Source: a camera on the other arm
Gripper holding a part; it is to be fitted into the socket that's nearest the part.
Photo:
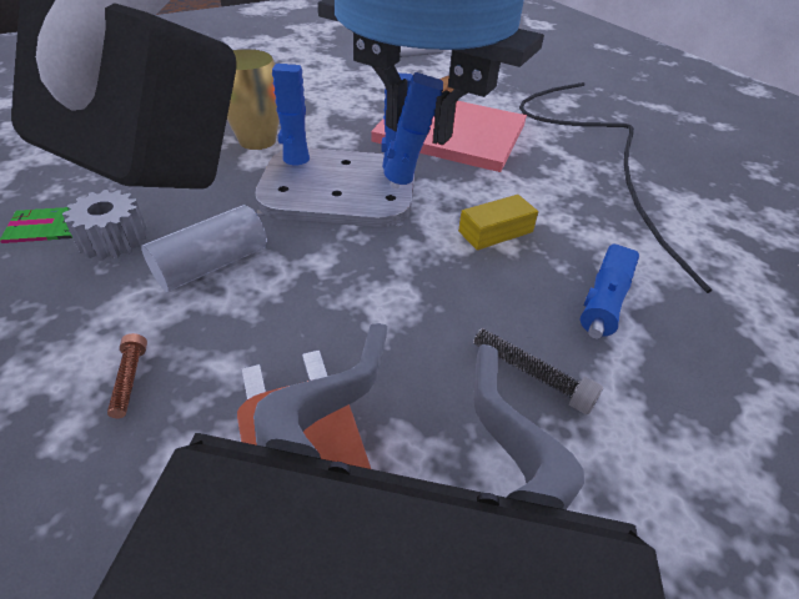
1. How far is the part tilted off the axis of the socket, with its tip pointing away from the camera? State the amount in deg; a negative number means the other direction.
6
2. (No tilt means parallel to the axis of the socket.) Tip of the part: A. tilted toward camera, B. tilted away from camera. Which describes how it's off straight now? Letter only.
B
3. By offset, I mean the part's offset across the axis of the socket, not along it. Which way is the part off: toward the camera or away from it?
Toward the camera, 3 mm.
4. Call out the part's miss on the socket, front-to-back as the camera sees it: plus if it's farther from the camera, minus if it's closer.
-3 mm
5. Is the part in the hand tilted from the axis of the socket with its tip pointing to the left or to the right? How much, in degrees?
12 degrees left
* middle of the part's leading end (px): (395, 185)
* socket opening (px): (390, 197)
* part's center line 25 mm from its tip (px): (407, 145)
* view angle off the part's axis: 52 degrees
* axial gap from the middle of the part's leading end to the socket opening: 0.010 m
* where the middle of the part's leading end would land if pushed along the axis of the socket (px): (394, 201)
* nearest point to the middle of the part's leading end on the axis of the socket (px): (391, 182)
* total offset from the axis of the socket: 0.004 m
